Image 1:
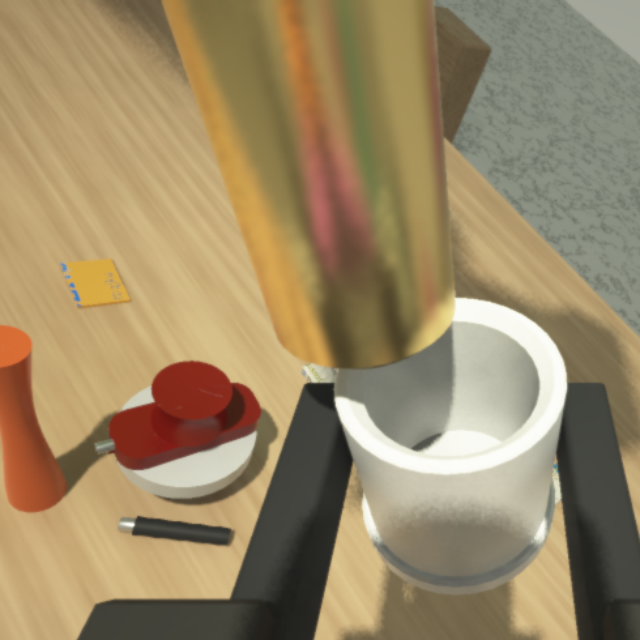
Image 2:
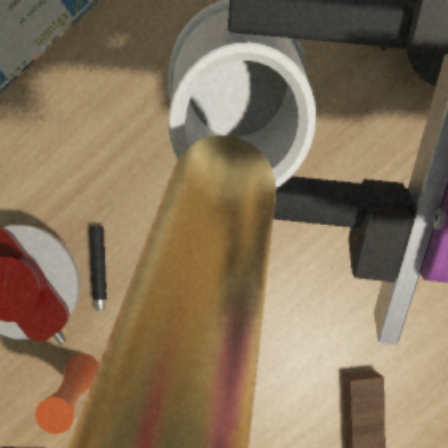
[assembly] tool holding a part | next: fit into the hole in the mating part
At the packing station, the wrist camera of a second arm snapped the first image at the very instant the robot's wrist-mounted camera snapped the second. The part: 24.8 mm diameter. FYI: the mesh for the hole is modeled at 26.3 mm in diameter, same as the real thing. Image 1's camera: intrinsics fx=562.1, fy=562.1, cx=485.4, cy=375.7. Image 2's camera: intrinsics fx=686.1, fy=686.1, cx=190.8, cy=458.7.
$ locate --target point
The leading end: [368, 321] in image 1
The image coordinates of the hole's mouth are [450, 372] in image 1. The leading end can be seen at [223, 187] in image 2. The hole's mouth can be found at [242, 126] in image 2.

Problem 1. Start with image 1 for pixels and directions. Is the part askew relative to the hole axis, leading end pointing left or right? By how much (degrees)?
0 deg
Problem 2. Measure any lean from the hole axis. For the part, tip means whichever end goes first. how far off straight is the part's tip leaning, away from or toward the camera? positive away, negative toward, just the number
-7°
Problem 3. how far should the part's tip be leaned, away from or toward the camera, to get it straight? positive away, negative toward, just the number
+7°
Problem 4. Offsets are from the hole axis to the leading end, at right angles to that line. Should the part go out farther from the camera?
No
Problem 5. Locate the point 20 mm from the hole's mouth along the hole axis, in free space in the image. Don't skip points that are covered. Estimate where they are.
[443, 260]
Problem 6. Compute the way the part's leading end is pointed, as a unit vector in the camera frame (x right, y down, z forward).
[0.02, 0.75, 0.67]
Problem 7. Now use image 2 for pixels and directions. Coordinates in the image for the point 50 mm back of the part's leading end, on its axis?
[196, 302]
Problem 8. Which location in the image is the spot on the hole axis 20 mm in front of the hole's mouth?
[245, 159]
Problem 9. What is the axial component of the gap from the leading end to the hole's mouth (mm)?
7.0 mm
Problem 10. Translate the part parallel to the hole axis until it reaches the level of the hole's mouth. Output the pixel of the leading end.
[222, 175]
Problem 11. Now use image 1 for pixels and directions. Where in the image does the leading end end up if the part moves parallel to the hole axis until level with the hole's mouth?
[376, 355]
